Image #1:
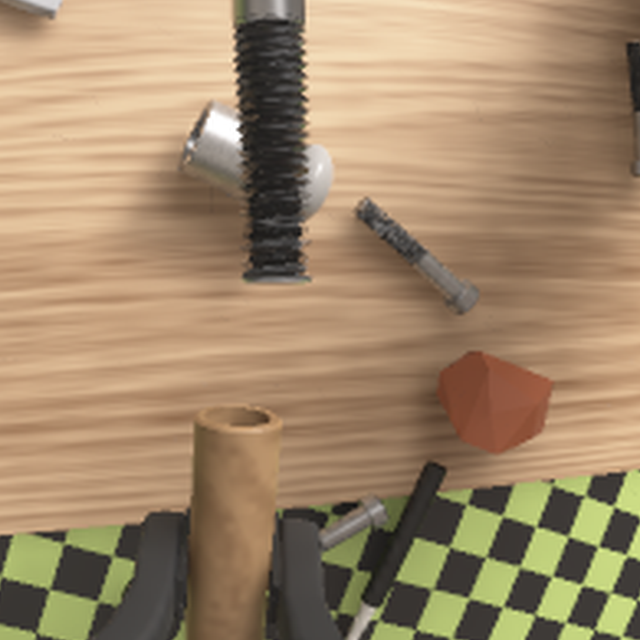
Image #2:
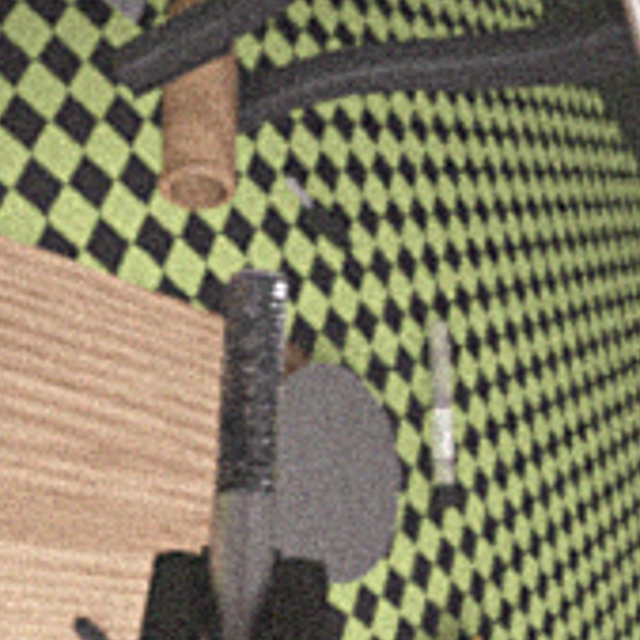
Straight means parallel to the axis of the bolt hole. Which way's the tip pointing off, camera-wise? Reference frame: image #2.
Toward the camera.
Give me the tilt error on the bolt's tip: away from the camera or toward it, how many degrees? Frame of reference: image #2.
Toward the camera, 6.0°
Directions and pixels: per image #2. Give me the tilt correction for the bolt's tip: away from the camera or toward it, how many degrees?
Away from the camera, 6.0°
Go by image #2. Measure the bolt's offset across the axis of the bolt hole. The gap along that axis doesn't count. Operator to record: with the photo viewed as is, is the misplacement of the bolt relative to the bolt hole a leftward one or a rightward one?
Rightward
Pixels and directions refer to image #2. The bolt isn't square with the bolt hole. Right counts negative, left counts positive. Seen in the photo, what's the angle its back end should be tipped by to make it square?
-3.0°
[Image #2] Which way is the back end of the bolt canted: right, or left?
It's canted left.
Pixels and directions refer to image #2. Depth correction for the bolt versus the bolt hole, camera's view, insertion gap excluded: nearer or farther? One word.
farther
